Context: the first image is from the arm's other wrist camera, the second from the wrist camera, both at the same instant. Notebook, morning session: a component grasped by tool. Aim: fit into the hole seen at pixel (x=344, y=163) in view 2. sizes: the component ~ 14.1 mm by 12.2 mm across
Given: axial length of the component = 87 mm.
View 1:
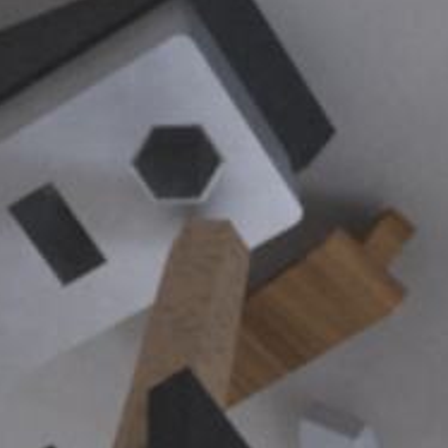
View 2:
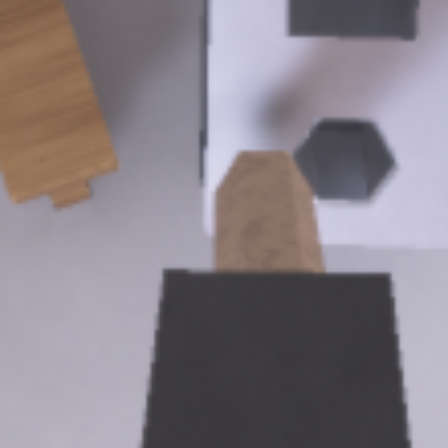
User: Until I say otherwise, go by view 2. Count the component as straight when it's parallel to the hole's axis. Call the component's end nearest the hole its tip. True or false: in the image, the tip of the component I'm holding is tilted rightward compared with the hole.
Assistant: False
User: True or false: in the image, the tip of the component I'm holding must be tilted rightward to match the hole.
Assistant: True
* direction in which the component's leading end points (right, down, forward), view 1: [0.20, -0.43, 0.88]
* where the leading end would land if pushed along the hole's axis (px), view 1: (207, 221)
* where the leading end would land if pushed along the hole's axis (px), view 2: (264, 153)
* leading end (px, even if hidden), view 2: (263, 189)
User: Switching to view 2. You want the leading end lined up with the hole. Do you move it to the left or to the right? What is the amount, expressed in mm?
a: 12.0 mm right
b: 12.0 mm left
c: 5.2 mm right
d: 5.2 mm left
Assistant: a
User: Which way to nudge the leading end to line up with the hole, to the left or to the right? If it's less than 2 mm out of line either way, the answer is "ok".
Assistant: right
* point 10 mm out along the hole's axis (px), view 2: (346, 194)
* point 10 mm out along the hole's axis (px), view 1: (178, 186)
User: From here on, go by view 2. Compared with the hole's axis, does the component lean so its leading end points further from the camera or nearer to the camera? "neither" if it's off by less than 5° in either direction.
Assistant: further
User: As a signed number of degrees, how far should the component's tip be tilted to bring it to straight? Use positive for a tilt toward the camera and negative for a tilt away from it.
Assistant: +8°
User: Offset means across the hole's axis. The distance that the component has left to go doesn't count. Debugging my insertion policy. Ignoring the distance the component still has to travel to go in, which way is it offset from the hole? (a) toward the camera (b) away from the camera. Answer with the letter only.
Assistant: a
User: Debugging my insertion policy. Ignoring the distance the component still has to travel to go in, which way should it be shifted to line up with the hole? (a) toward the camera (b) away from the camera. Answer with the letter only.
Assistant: b
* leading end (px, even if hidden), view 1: (209, 249)
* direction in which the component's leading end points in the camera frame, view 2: [0.03, -0.26, 0.97]
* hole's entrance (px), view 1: (177, 164)
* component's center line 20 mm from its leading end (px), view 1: (196, 307)
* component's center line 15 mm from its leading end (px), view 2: (266, 228)
